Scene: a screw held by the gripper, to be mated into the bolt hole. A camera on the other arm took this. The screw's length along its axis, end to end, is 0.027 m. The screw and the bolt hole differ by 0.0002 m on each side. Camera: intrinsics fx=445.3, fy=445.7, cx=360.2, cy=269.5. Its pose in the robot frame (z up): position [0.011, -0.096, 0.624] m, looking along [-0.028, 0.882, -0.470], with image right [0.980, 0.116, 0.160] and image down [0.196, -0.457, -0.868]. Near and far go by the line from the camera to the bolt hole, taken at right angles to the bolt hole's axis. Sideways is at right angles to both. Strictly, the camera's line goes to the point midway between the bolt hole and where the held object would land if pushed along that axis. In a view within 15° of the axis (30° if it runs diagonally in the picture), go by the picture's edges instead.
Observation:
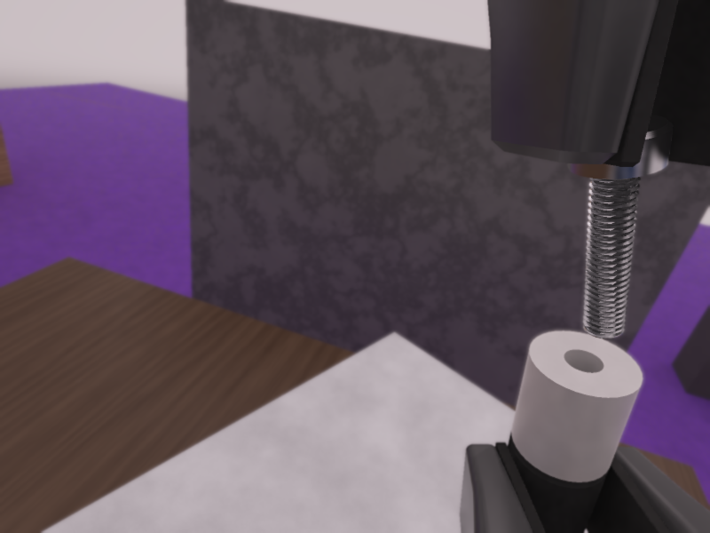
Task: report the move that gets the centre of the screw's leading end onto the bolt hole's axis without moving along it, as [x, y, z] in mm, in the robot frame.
[0.4, 3.3, 0.1]
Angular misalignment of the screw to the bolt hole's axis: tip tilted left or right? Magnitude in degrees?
right, 9.0°
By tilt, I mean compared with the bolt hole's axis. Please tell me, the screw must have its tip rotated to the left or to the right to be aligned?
To the left.
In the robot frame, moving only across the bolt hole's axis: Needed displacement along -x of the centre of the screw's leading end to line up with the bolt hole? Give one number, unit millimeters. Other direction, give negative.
0
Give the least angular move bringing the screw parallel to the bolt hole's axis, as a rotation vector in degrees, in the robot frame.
[-3, 11, 0]
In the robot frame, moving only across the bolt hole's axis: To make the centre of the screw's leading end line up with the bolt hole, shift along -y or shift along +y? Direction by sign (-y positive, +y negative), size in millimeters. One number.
-3
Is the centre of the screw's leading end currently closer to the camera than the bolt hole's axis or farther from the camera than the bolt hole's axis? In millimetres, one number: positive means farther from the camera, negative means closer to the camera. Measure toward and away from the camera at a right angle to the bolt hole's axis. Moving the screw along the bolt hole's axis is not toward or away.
-3
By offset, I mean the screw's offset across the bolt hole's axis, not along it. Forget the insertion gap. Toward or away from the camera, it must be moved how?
Away from the camera
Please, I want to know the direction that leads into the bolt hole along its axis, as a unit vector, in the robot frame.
[0.15, 0.00, -0.99]
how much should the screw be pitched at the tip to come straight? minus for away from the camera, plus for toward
+7.7°
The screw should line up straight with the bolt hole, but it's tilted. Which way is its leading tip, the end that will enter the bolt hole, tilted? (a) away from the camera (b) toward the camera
a
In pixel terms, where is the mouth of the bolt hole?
(583, 360)
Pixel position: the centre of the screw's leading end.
(603, 328)
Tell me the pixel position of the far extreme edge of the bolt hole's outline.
(586, 351)
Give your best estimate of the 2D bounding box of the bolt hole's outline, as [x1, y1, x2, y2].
[564, 349, 603, 372]
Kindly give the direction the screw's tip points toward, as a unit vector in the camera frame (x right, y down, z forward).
[0.20, 0.86, 0.47]
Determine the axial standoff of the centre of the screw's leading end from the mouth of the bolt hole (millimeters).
8 mm
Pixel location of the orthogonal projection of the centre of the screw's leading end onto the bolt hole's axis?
(597, 314)
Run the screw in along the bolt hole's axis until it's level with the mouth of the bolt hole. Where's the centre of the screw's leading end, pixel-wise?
(588, 375)
